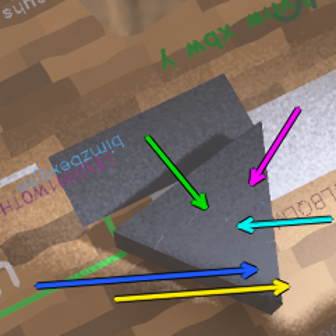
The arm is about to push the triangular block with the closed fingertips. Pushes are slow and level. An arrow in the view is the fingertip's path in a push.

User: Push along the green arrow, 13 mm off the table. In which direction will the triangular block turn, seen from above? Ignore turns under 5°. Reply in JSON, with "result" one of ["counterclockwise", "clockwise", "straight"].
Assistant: {"result": "straight"}
